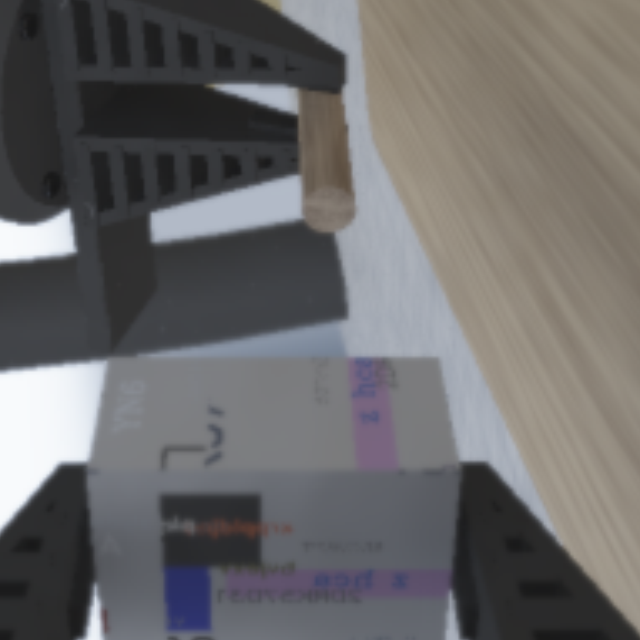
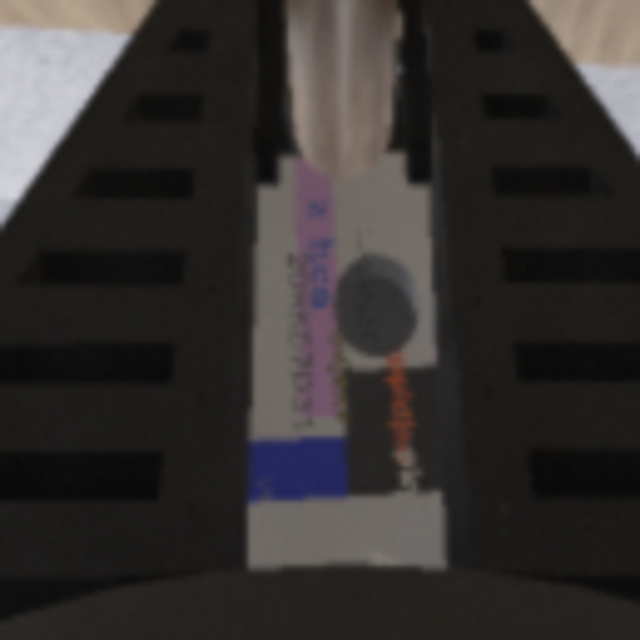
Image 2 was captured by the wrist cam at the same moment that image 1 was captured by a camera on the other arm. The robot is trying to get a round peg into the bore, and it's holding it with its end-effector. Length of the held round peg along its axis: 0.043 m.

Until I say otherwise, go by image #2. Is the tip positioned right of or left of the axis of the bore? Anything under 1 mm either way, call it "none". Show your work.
Tip at (342, 123), bore at (376, 304)
Gap along the axis ≈ 46.0 mm
Pushed straight in, it lands at (343, 257)
Its miss has a component of 32.7 px left
Scale that way ≈ 9.3 px/mm
Offset = 32.7 / 9.3 = 3.5 mm
=> Left

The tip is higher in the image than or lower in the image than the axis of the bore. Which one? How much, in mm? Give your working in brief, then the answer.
Tip at (342, 123), bore at (376, 304)
Gap along the axis ≈ 46.0 mm
Pushed straight in, it lands at (343, 257)
Its miss has a component of 47.4 px up in the image
Scale that way ≈ 11.0 px/mm
Offset = 47.4 / 11.0 = 4.3 mm
=> Higher, 4.3 mm
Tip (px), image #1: (329, 210)
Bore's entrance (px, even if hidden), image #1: (309, 421)
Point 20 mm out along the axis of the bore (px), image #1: (305, 305)
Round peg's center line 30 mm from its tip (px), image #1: (321, 111)
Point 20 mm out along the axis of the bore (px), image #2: (379, 256)
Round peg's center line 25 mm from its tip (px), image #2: (341, 22)
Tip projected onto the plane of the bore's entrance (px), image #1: (347, 442)

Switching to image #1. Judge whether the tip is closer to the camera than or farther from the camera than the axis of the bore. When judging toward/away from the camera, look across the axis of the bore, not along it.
Farther

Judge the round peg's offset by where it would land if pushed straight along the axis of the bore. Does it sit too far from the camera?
Yes.
